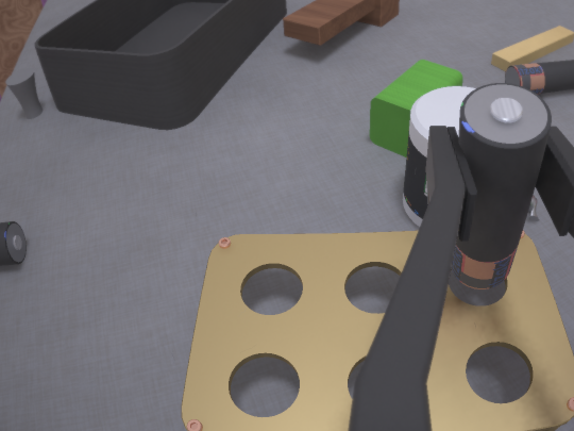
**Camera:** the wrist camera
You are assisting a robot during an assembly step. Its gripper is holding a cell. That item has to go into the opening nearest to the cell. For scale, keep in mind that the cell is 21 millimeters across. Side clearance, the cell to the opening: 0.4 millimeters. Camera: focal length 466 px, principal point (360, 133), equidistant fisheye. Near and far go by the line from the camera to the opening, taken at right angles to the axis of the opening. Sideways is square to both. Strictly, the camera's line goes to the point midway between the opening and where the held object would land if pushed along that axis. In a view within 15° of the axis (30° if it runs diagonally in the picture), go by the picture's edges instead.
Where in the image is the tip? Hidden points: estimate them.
(481, 262)

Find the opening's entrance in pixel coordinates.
(477, 280)

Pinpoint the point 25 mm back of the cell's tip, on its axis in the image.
(488, 222)

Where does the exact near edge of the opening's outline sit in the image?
(469, 304)

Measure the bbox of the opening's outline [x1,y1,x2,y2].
[447, 256, 507, 306]

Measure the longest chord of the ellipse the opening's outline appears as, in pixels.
61

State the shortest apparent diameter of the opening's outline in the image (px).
49

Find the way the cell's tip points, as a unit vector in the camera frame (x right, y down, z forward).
[0.12, 0.69, 0.71]

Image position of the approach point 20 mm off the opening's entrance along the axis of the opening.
(489, 244)

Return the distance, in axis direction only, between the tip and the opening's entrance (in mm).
9.6

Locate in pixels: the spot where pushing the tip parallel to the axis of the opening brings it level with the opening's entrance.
(475, 278)

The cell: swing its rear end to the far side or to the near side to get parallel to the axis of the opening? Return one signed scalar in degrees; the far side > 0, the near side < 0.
11

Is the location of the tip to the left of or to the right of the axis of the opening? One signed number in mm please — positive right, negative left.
-1.0

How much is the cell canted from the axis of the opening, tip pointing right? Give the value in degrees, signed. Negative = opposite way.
3

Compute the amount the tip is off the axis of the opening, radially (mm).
1.1
